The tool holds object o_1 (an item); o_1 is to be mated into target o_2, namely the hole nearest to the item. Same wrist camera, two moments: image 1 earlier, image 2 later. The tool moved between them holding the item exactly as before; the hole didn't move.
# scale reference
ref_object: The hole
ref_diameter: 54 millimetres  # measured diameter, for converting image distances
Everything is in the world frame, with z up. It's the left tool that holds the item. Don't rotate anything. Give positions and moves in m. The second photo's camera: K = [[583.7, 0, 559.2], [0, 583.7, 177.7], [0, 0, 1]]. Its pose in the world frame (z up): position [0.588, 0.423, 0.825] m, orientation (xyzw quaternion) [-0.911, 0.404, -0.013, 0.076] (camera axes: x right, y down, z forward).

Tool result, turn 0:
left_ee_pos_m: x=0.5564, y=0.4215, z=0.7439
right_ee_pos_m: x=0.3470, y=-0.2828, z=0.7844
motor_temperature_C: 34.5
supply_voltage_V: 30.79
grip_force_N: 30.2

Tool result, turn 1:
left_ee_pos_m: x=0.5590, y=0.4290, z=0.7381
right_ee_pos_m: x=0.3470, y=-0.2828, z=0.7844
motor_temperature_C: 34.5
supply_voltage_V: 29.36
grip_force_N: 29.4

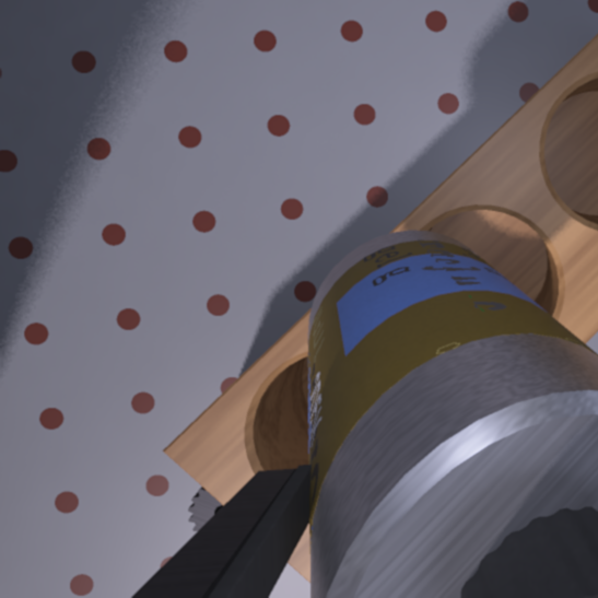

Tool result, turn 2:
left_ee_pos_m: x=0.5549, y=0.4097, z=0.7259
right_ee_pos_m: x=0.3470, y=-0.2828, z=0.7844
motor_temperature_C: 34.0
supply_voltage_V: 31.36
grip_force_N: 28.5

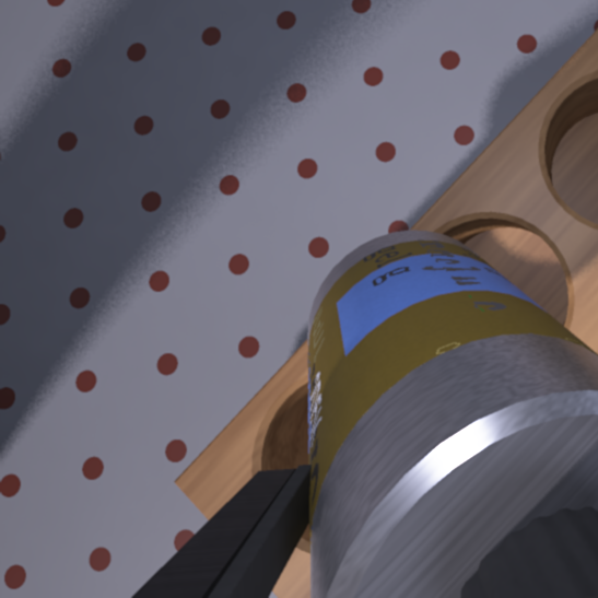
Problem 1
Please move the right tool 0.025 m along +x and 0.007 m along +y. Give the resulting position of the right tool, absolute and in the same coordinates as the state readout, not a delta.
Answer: x=0.3720, y=-0.2758, z=0.7844
